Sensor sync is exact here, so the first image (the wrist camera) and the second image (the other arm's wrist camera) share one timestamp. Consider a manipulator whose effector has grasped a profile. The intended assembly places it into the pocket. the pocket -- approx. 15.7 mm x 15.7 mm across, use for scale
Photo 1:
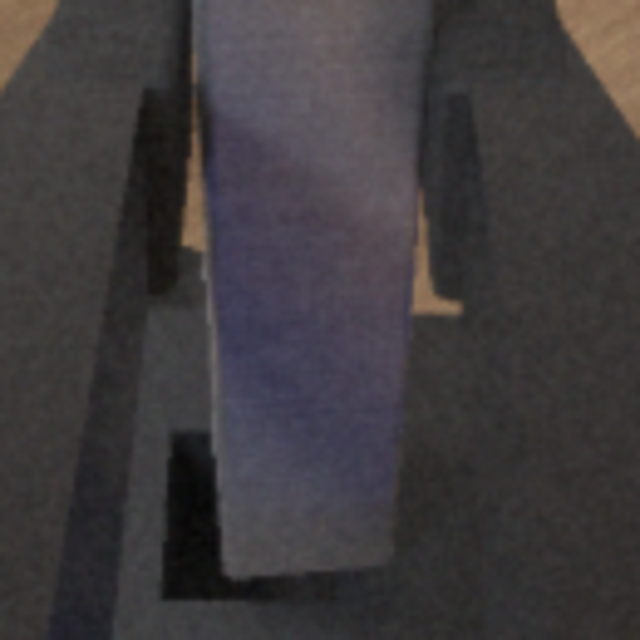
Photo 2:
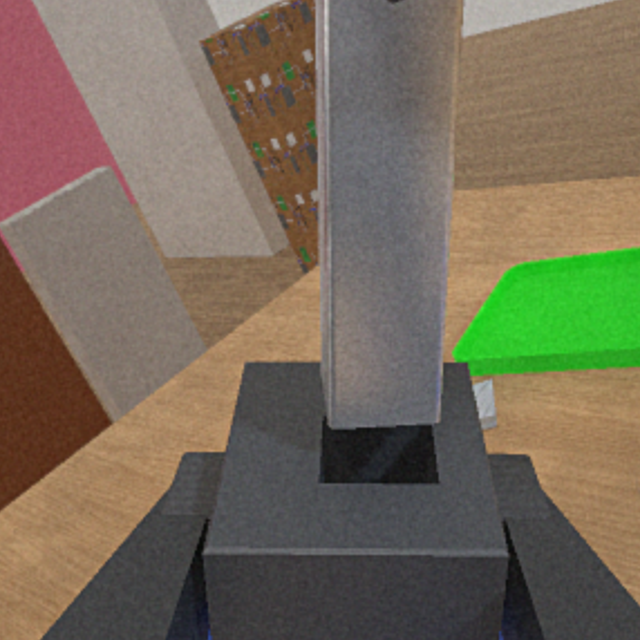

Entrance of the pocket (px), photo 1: [250, 514]
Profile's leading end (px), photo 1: [301, 488]
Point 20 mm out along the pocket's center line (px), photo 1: [247, 408]
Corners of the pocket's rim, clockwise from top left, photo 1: [170, 431], [335, 434], [335, 603], [160, 599]
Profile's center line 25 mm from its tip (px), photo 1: [302, 346]
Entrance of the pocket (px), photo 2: [378, 448]
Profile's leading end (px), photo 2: [378, 395]
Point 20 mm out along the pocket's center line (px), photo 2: [380, 319]
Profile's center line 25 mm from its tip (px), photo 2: [381, 228]
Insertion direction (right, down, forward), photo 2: [0.00, 0.88, 0.47]
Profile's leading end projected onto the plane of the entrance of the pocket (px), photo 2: [377, 428]
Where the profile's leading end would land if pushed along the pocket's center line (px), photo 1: [300, 516]
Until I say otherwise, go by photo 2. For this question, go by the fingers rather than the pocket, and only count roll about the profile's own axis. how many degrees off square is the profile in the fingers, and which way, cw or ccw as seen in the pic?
6° ccw
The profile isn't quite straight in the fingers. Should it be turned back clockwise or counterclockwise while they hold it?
It should be turned back clockwise, 6 degrees.
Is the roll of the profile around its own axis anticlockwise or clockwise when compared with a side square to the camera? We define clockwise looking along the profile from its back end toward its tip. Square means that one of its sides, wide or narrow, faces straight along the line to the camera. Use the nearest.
Anticlockwise
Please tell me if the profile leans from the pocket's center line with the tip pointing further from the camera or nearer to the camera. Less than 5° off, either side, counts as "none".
none
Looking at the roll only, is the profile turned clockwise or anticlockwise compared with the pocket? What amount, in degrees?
Anticlockwise, 6°
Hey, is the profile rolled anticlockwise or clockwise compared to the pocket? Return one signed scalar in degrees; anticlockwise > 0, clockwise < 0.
+6
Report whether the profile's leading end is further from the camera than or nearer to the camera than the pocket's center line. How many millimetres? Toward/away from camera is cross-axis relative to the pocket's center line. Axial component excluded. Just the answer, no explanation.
Further, 4.7 mm
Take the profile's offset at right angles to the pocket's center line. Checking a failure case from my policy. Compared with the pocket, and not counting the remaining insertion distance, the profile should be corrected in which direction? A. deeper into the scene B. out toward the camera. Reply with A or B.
B
